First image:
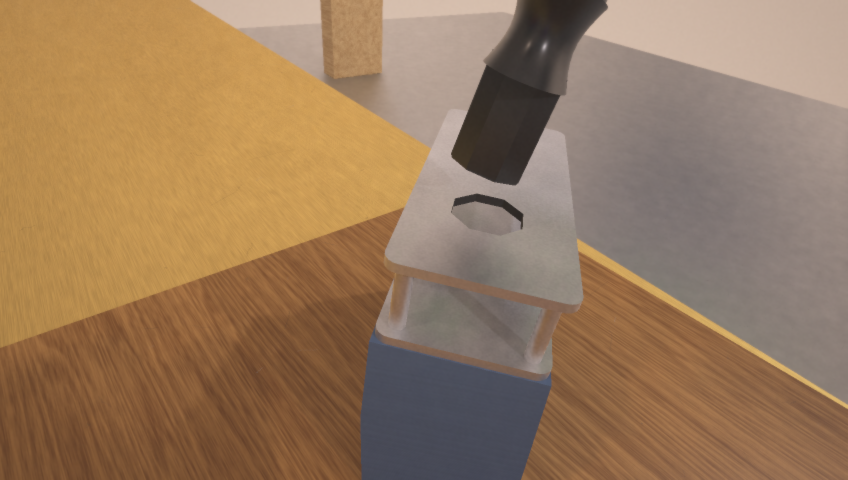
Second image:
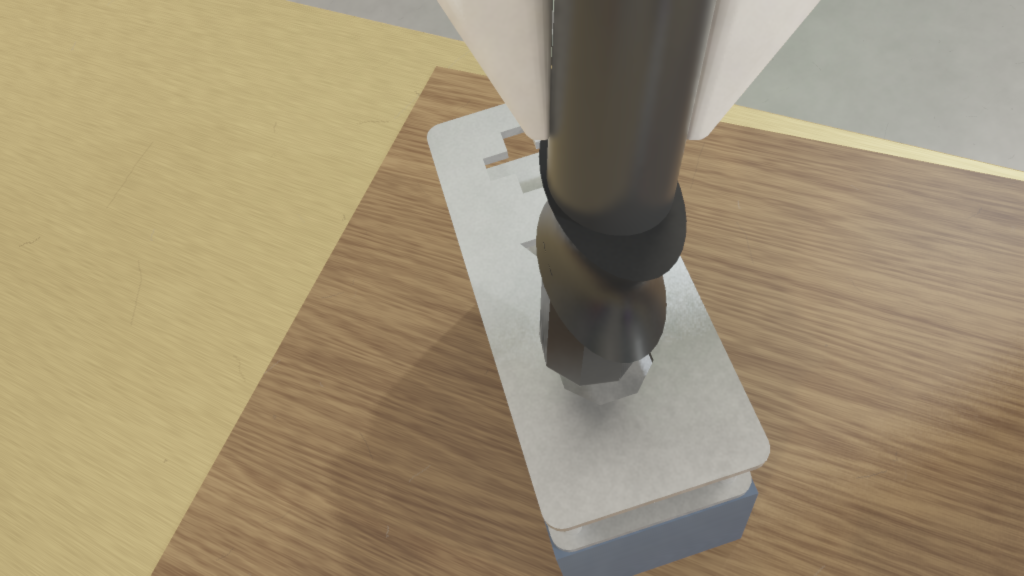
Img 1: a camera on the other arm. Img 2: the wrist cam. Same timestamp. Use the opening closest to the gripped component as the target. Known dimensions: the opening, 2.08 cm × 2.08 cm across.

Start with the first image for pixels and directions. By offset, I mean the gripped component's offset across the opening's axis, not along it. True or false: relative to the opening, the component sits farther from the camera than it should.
False

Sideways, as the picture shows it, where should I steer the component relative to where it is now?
Further right

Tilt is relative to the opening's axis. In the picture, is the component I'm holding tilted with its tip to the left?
Yes

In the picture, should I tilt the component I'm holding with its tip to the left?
No

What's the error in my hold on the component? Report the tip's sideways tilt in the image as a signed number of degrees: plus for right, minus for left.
-10°

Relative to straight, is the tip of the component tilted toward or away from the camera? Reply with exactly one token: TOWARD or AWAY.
TOWARD
